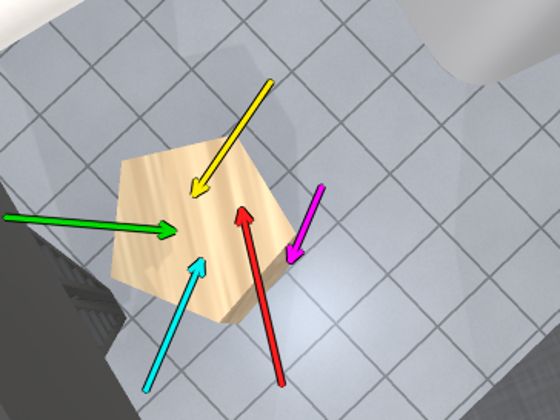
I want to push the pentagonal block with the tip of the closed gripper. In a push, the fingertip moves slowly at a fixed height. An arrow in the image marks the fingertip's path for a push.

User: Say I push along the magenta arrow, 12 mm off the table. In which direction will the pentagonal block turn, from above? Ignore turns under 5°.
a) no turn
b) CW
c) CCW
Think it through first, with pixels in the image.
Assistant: The push goes from [321, 186] to [290, 260].
In the image, it goes mostly down.
The center of mass is at [210, 236]. Projected to the push's height, it's at [214, 240].
The push's line passes right of the center of mass.
Pushing down, right of the center of mass, turns it clockwise.
Answer: b
